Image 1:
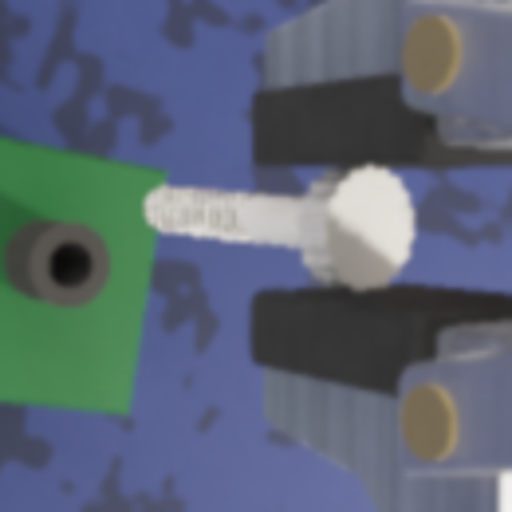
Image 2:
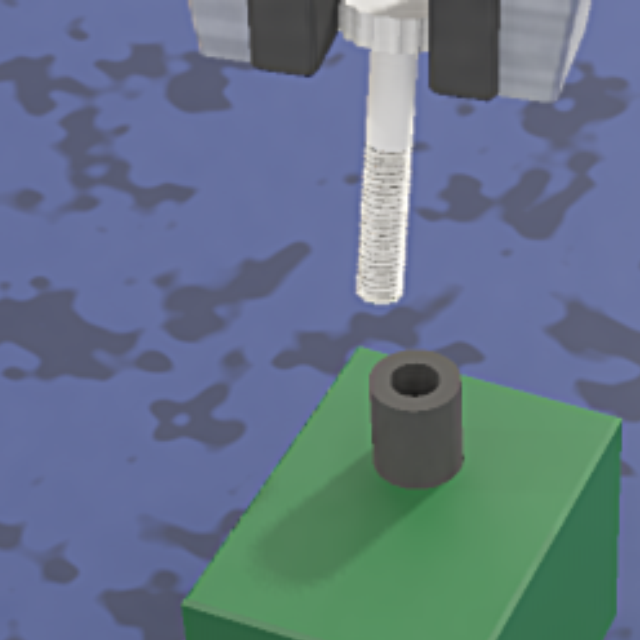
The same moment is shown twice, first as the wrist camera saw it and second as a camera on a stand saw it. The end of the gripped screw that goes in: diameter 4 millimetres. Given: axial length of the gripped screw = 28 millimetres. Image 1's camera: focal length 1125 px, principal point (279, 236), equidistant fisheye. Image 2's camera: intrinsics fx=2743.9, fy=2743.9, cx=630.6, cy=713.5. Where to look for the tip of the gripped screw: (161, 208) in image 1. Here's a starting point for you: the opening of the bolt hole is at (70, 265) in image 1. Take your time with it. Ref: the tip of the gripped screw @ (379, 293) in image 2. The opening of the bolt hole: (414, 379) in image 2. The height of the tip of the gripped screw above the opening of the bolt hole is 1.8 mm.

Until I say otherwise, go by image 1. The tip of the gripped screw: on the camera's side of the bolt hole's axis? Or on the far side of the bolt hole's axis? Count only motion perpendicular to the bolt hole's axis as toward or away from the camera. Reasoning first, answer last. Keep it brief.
Image 1: tip at (161, 208), bolt hole at (70, 265)
Image 2: tip at (379, 293), bolt hole at (414, 379)
Let g be the gap along the axis, d the offset away from image 1's camera, and s the offset downward in image 1
s ≈ -6.1 mm
In image 1 it looks 7.5 mm out along the axis: 0.32 g + 0.94 d + 0.09 s = 7.5
In image 2 it looks 7.6 mm out along the axis: 0.75 g + 0.62 d - 0.24 s = 7.6
Solving: g = 1.5 mm, d = 8.0 mm
So: far side

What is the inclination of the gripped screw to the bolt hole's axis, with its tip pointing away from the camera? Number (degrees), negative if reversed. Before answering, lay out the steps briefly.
If it were straight, the gripped screw would be seen about 23° from end-on
It's seen about 35° from end-on
Its back end leans 35 - 23 = 12° away from the camera, so its tip points towards the camera
So: -12

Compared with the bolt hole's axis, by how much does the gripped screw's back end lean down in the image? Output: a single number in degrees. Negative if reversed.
2

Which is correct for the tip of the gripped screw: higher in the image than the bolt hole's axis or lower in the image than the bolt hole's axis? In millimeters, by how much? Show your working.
Tip at (161, 208), bolt hole at (70, 265)
Gap along the axis ≈ 1.8 mm
Pushed straight in, it lands at (154, 208)
Its miss has a component of 64.3 px up in the image
Scale that way ≈ 10.6 px/mm
Offset = 64.3 / 10.6 = 6.1 mm
So: higher, 6.1 mm
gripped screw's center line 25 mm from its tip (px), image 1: (346, 227)
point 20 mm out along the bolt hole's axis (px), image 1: (152, 279)
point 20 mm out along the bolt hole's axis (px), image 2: (406, 192)
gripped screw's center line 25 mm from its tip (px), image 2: (396, 25)
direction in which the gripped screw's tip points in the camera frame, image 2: [-0.11, 0.79, 0.60]
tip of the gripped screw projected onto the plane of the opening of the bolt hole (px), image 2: (379, 309)

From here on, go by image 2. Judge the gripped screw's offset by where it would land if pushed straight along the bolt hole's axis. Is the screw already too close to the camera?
No
